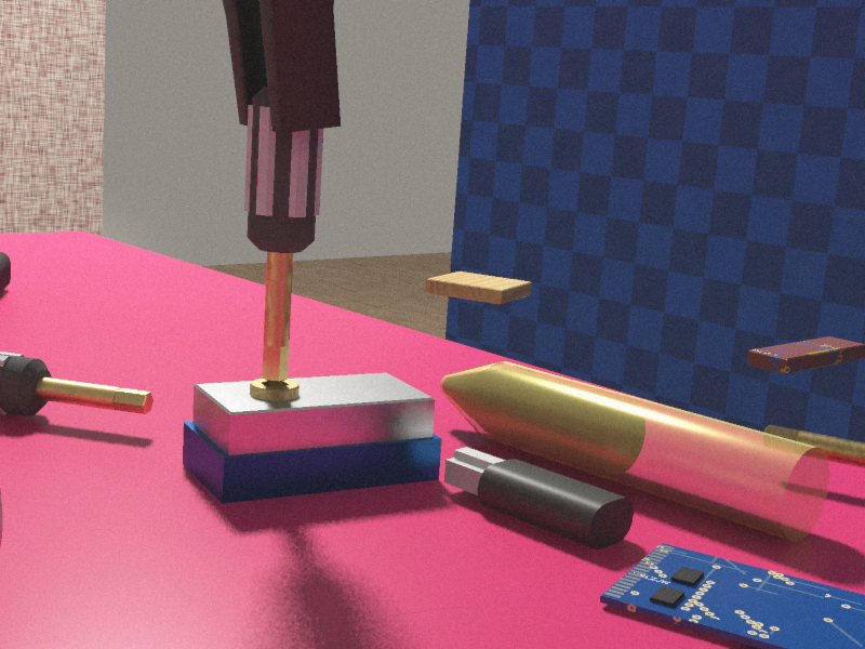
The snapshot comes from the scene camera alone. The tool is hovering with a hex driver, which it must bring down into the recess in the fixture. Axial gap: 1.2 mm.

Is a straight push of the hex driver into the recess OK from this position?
Yes. It's lined up and straight, so guide it straight in.

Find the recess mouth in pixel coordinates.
[274, 383]

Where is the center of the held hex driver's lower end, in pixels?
[274, 379]

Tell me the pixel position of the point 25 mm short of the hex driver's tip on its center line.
[278, 289]

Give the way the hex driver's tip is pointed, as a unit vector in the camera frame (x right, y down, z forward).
[-0.07, 0.98, 0.20]

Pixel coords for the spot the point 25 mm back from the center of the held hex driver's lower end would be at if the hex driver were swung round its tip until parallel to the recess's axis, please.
[278, 289]

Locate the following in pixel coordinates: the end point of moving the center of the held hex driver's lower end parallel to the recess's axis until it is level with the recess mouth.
[274, 383]

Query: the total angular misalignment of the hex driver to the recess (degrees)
0
